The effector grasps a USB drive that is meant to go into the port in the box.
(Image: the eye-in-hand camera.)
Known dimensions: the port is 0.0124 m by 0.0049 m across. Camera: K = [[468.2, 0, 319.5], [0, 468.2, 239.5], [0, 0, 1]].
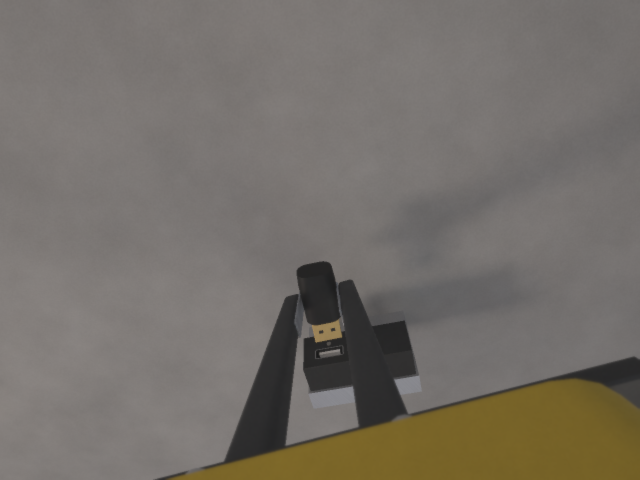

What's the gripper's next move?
Tilt the USB drive's tail end 3 degrees left, pivoting on its tip. Turn it 5 degrees clockwise, as seen from its tail end. Move the USB drive 2 mm left. Then slide it straight in.
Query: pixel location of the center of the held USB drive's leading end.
(328, 336)
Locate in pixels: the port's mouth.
(329, 352)
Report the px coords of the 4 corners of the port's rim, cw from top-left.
(316, 350), (342, 346), (342, 353), (316, 358)
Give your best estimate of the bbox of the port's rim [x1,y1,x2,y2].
[316, 346, 342, 358]
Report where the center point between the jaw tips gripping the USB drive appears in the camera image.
(320, 293)
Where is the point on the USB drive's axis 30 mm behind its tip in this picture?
(317, 283)
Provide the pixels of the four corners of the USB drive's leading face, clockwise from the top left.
(314, 335), (341, 330), (342, 337), (315, 342)
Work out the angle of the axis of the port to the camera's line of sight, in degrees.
45 degrees
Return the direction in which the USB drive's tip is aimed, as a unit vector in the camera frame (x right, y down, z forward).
[0.17, 0.84, 0.52]
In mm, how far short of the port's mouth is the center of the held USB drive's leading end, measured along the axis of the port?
10 mm
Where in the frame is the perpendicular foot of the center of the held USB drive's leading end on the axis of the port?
(324, 337)
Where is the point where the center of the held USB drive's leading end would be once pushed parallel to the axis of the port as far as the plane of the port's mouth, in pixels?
(333, 351)
